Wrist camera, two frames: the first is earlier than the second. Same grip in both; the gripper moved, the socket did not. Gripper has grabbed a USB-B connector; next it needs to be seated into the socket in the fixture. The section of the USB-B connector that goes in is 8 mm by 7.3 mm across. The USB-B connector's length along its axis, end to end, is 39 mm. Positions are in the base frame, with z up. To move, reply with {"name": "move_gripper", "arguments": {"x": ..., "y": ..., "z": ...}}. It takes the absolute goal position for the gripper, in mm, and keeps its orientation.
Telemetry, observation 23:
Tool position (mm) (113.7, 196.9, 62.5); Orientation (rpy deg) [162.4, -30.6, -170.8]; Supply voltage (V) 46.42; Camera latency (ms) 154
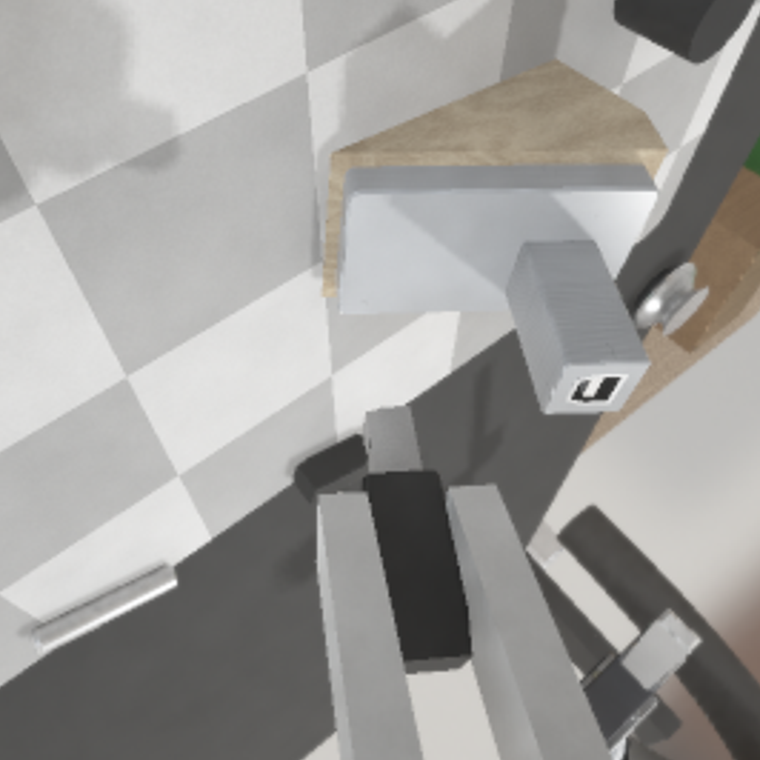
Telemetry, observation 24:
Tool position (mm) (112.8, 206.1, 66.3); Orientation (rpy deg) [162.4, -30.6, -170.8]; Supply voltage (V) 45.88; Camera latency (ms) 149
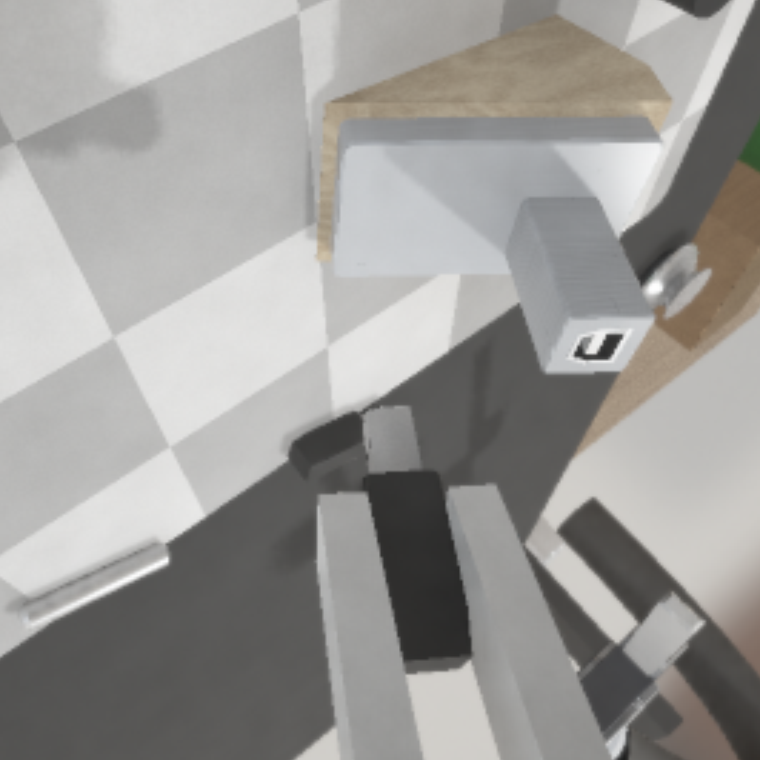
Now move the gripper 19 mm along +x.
{"name": "move_gripper", "arguments": {"x": 131.8, "y": 206.1, "z": 66.3}}

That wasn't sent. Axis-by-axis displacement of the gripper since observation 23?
(-0.9, 9.2, 3.8)
